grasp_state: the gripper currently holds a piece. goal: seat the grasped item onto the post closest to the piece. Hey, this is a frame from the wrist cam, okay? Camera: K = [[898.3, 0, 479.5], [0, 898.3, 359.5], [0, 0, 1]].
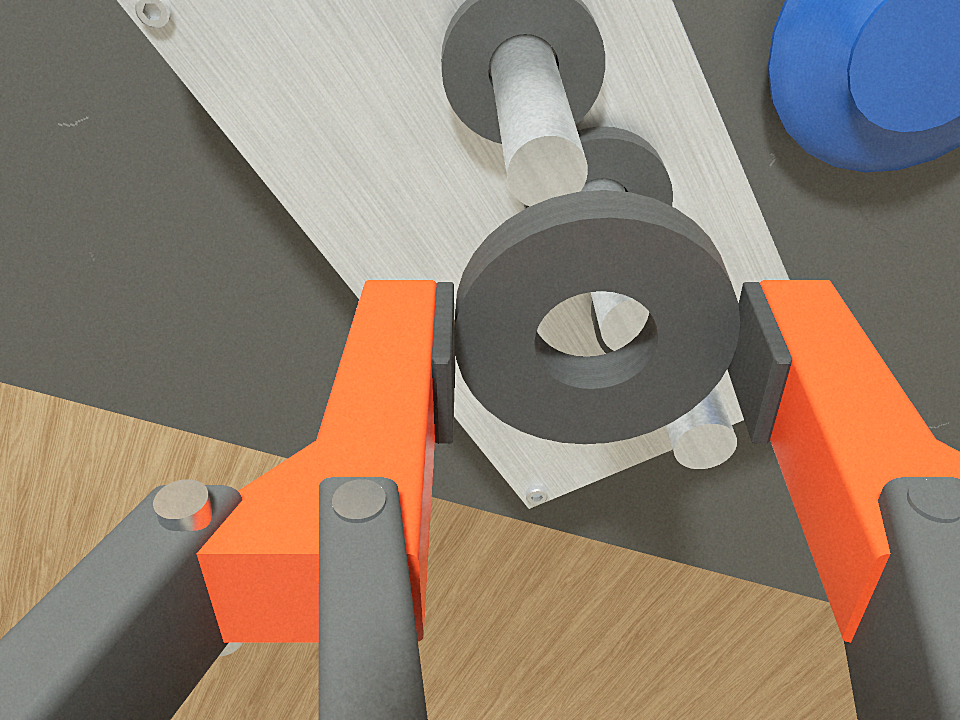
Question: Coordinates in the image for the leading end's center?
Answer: (590, 310)
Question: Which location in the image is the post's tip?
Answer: (547, 173)
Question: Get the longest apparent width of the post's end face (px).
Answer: 81
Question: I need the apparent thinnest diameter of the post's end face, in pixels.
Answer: 72
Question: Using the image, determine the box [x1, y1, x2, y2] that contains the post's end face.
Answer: [507, 136, 587, 209]
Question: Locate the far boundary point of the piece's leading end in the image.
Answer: (613, 407)
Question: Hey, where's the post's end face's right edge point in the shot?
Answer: (587, 163)
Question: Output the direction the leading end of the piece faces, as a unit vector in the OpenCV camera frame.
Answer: [0.00, -0.63, 0.78]
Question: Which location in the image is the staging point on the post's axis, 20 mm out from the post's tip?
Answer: (561, 234)
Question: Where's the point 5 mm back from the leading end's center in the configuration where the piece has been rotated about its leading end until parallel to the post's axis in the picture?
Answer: (596, 334)
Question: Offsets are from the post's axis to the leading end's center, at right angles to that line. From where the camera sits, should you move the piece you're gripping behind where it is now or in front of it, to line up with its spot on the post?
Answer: Behind
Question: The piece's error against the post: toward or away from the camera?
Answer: Toward
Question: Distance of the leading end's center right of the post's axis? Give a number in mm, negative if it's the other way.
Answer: 1.5
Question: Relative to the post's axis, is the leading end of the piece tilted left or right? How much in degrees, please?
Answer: 3° right
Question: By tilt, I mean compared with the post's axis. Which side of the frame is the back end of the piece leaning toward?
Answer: Left
